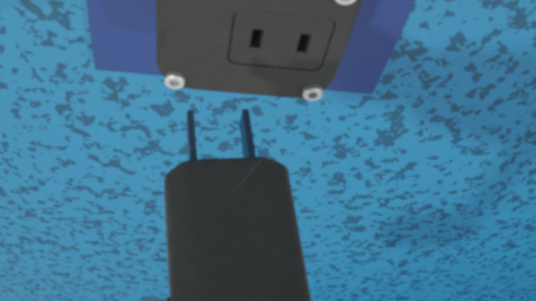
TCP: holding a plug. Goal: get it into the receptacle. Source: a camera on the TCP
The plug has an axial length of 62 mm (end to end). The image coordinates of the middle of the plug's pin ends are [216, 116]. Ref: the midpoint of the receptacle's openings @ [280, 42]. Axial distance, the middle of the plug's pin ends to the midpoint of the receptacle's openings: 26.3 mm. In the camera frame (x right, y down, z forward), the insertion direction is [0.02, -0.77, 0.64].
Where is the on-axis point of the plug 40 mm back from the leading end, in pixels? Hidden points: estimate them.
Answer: [235, 281]

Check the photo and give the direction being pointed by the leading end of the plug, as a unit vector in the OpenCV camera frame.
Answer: [-0.12, -0.77, 0.62]

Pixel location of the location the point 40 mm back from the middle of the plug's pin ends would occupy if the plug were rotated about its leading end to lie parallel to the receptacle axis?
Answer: [207, 282]

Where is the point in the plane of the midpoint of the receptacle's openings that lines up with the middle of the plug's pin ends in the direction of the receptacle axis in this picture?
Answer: [221, 34]

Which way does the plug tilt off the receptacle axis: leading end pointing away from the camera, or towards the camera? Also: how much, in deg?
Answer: towards, 0.6°

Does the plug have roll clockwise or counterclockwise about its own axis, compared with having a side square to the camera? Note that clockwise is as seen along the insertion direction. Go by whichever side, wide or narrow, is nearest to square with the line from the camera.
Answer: clockwise

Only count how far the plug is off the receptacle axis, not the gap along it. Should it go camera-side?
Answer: No.

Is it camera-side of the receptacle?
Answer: Yes.

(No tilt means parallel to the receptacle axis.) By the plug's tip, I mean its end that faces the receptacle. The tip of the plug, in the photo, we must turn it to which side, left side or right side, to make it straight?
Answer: right

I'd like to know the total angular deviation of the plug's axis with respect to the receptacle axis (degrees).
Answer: 7.9°
